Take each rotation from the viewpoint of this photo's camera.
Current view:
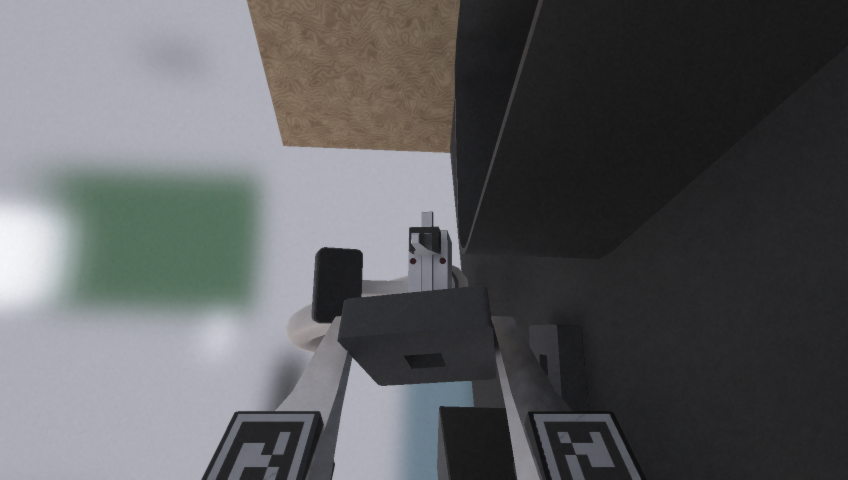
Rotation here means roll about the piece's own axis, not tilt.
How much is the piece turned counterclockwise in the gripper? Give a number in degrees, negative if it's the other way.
10.6
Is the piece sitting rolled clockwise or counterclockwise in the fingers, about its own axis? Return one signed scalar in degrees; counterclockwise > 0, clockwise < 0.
10.6
